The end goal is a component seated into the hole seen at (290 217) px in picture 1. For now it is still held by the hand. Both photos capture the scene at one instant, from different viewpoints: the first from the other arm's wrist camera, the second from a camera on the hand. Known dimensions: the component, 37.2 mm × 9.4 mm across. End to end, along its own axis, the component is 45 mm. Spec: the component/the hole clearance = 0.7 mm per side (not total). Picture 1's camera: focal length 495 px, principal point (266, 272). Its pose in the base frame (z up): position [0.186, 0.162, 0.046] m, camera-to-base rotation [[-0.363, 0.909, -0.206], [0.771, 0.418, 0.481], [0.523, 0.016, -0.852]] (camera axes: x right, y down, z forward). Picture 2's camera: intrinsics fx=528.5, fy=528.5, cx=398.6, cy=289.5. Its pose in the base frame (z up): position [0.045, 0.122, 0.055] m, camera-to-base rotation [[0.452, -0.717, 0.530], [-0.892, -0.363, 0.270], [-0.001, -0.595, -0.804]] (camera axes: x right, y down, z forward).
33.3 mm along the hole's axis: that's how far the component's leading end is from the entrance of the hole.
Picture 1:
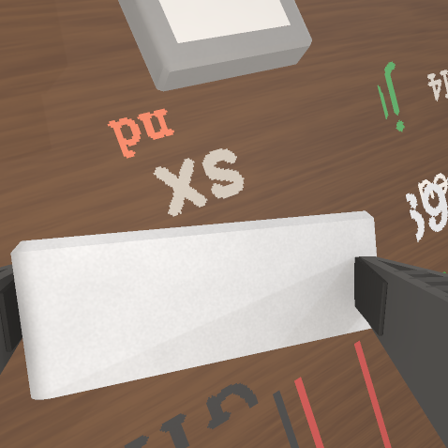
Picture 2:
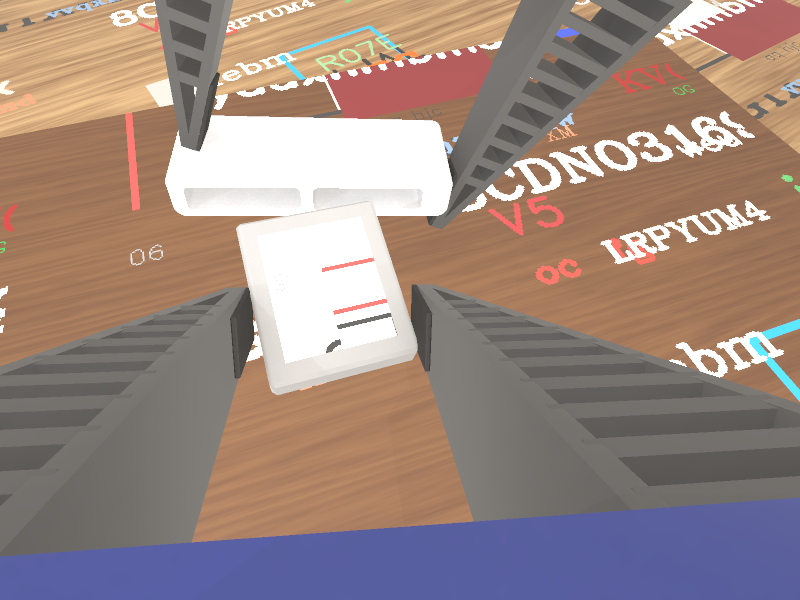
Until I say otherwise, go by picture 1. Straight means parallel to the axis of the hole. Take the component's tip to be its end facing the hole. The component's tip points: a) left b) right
b
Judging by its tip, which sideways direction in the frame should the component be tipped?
Left
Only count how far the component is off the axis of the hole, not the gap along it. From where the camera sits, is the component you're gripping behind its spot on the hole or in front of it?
In front
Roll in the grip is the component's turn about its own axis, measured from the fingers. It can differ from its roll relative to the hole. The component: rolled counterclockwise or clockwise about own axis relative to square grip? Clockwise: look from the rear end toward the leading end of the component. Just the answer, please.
Clockwise
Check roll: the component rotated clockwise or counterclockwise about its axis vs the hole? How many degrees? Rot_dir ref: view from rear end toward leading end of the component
0°
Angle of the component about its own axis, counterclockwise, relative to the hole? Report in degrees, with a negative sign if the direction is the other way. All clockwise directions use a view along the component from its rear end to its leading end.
0
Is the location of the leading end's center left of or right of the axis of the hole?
Left
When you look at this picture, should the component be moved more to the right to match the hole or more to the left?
right
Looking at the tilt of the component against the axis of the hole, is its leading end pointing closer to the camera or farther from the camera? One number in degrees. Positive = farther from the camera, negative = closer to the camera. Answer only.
-7
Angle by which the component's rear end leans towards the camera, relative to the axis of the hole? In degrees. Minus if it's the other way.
-7
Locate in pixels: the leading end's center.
(239, 67)
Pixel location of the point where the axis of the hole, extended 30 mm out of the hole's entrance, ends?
(280, 111)
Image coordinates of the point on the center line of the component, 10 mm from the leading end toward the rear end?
(221, 26)
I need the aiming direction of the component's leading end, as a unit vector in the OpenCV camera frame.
[0.40, 0.92, -0.04]
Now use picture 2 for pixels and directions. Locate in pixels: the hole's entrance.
(244, 199)
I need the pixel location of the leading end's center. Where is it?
(306, 219)
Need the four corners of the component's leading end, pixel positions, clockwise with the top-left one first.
(239, 224), (368, 200), (366, 214), (243, 237)
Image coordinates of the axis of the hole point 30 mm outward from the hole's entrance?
(235, 266)
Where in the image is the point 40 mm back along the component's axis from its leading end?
(342, 354)
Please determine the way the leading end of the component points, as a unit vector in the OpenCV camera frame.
[-0.29, -0.89, 0.34]
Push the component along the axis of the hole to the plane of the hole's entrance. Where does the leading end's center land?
(307, 143)
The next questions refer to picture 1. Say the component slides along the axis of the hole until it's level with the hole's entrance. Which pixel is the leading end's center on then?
(253, 219)
